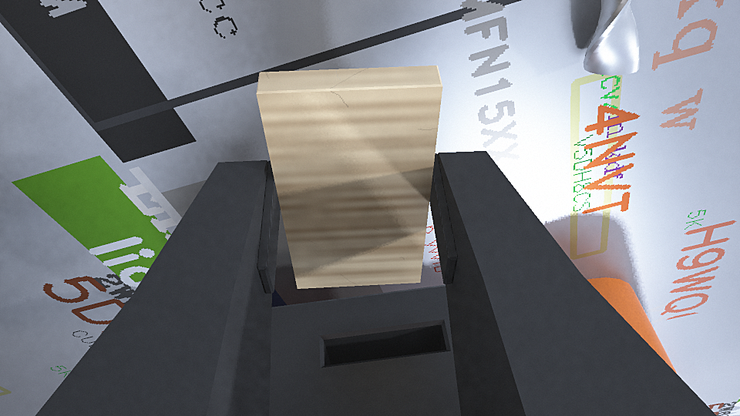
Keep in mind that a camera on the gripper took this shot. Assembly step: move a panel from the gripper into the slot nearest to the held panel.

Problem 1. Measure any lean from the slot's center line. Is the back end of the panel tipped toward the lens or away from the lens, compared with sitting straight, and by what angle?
Toward the lens, 2°
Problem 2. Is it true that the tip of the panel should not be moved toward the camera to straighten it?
No
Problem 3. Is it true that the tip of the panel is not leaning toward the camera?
Yes
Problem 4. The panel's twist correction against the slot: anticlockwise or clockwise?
The twist correction is anticlockwise.
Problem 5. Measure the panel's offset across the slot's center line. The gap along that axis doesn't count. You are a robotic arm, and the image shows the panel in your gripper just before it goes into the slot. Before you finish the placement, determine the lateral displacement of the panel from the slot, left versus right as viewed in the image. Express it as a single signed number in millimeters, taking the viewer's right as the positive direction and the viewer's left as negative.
-2.6 mm
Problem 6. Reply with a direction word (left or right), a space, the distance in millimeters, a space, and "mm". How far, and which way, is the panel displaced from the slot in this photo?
left 2.6 mm
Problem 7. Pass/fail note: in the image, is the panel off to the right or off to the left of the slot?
Off to the left
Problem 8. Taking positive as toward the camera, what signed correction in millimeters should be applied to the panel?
+7.1 mm
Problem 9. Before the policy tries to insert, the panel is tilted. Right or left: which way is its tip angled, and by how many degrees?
Left, 4 degrees
